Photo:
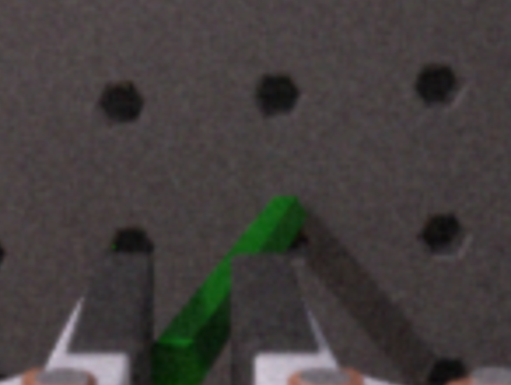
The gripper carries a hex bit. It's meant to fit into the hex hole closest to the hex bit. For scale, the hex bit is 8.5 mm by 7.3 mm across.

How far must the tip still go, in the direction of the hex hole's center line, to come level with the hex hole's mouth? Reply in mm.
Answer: Can't tell exactly from nearly end-on: about 0 to 19 mm. A look from the side would help.
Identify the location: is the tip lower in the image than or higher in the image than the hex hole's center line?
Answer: Higher
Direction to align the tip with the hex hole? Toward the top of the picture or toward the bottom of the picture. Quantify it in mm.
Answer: 6.5 mm down
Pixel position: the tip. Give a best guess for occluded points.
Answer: [286, 213]
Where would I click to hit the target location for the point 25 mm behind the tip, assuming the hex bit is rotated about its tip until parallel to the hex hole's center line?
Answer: [286, 246]
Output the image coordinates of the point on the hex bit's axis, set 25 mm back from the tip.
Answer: [263, 245]
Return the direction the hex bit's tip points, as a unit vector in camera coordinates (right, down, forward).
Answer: [0.24, -0.12, 0.96]
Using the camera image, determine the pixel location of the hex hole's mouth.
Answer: [286, 243]
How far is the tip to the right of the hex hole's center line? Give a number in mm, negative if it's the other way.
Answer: -0.1
